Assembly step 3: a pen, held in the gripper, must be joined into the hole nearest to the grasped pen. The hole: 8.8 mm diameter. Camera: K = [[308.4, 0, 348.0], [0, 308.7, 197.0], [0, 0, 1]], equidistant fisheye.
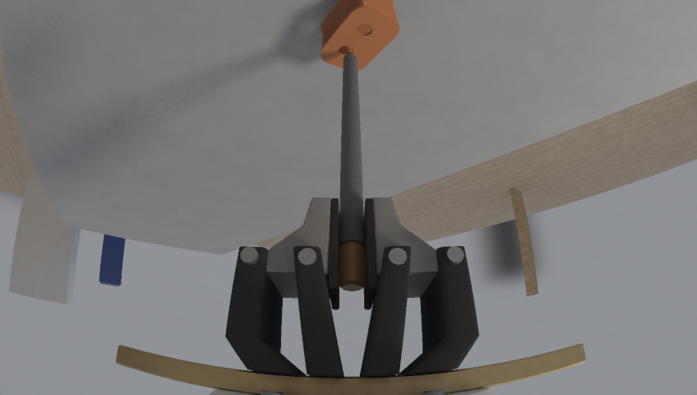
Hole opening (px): (345,51)
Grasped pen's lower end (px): (350,51)
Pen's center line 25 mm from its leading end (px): (350,73)
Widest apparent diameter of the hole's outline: 15 px
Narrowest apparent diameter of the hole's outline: 11 px
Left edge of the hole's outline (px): (338,51)
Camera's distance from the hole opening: 18.4 cm
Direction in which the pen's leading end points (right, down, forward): [0.00, -0.81, 0.59]
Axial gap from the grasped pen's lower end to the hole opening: 1.2 mm
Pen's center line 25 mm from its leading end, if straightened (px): (352,83)
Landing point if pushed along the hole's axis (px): (350,50)
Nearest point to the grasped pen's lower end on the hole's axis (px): (345,52)

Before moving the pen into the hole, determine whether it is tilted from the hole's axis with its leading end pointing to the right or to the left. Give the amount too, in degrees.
2° right

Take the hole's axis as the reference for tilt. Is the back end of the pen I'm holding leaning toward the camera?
Yes.

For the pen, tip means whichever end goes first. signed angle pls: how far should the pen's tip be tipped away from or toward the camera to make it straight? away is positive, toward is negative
-16°

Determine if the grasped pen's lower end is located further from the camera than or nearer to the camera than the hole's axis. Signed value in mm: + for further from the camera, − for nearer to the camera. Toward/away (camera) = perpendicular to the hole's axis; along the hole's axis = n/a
-0.6
